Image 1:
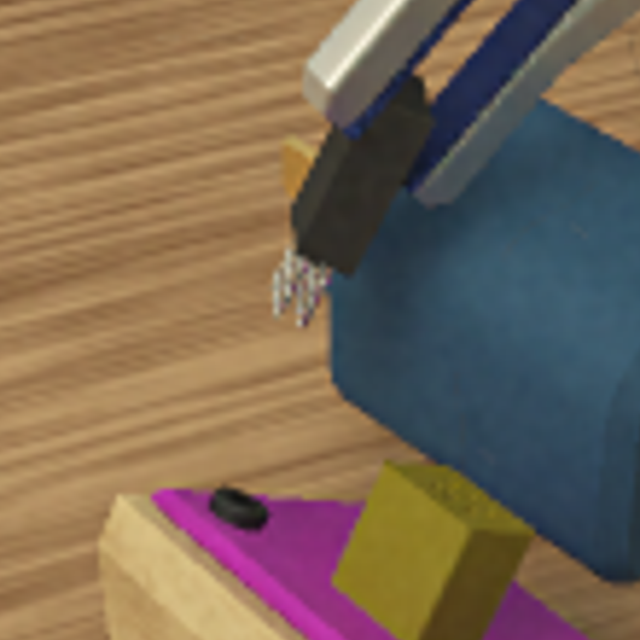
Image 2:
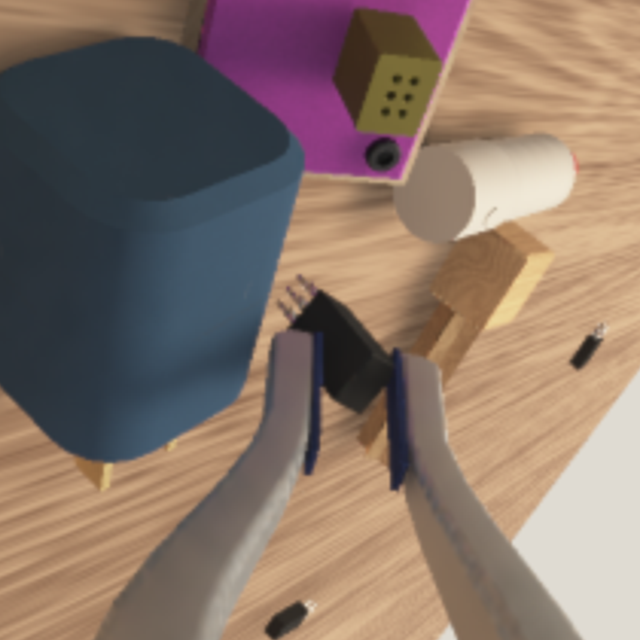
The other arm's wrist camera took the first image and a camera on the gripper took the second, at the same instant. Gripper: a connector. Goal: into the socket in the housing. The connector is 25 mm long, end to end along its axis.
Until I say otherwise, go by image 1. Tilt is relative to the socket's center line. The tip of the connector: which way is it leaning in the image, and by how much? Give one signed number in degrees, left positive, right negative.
5°
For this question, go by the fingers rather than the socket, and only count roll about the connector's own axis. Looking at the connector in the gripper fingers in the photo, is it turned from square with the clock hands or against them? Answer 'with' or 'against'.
with
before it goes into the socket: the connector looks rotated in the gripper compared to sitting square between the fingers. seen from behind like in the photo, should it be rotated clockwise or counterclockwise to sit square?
counterclockwise
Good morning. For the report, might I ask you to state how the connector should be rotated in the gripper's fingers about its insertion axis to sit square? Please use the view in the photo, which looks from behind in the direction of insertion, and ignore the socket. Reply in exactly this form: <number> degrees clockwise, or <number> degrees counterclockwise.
29 degrees counterclockwise
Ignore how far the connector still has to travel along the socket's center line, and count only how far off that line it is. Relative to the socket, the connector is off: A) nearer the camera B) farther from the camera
B
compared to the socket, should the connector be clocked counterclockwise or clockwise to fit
counterclockwise
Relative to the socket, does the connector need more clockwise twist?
No.
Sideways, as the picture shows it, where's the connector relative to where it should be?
Too far left
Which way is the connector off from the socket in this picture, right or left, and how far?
Left, 21.8 mm
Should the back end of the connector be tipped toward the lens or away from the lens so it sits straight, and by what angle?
Away from the lens, 13°
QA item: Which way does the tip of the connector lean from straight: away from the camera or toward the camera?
The tip leans 13° away from the camera.
